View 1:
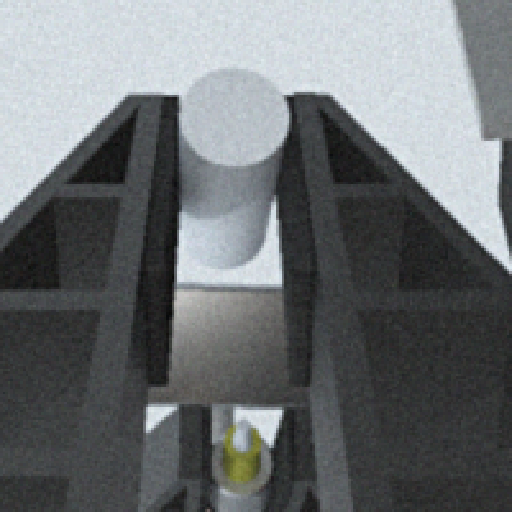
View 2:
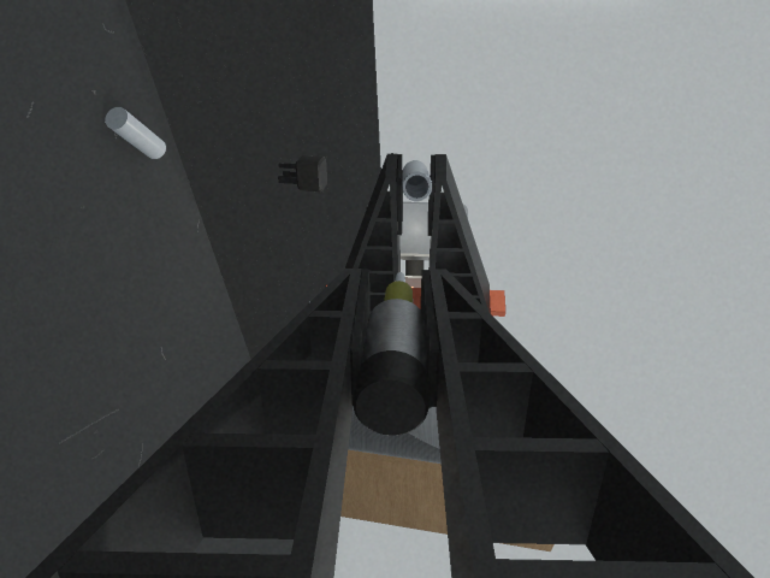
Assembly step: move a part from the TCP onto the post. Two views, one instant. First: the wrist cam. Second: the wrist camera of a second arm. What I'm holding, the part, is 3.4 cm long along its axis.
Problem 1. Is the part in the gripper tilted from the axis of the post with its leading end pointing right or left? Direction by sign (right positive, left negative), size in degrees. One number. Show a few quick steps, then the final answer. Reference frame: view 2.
Leading end at (417, 186)
30 mm back along its center line: (415, 174)
If it were straight, that would be at (417, 168)
The difference has a component of 1.7 px left
At about 2.27 px/mm, that's 1.7 / 2.27 = 0.7 mm
Its rear end leans asin(0.7 / 30) = 1° that way, so its leading end points right
Answer: 1
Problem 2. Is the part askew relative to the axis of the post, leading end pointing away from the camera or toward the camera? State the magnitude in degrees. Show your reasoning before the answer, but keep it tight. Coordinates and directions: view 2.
Leading end at (417, 186)
30 mm back along its center line: (415, 174)
If it were straight, that would be at (417, 168)
The difference has a component of 6.9 px away from the camera
At about 2.26 px/mm, that's 6.9 / 2.26 = 3.1 mm
Its rear end leans asin(3.1 / 30) = 6° that way, so its leading end points toward the camera
Answer: Toward, 6 degrees
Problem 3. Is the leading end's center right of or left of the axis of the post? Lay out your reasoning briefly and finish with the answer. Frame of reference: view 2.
Leading end at (417, 186), post at (400, 276)
Gap along the axis ≈ 66.9 mm
Pushed straight on, it lands at (416, 254)
Its miss has a component of 14.5 px right
Scale that way ≈ 3.6 px/mm
Offset = 14.5 / 3.6 = 4.0 mm
Answer: Right
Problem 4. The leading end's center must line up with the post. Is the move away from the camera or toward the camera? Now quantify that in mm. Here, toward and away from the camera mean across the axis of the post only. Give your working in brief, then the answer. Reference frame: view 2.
Leading end at (417, 186), post at (400, 276)
Gap along the axis ≈ 66.9 mm
Pushed straight on, it lands at (416, 254)
Its miss has a component of 22.7 px toward the camera
Scale that way ≈ 3.29 px/mm
Offset = 22.7 / 3.29 = 6.9 mm
Answer: Away, 6.9 mm
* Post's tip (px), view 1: (244, 425)
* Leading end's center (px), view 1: (223, 228)
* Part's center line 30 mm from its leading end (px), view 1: (232, 133)
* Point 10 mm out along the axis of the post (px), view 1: (245, 408)
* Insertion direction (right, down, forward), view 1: [0.01, 0.52, 0.86]
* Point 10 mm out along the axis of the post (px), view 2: (401, 261)
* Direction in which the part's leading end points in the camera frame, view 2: [-0.03, 0.36, -0.93]
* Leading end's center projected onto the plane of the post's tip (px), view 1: (221, 388)
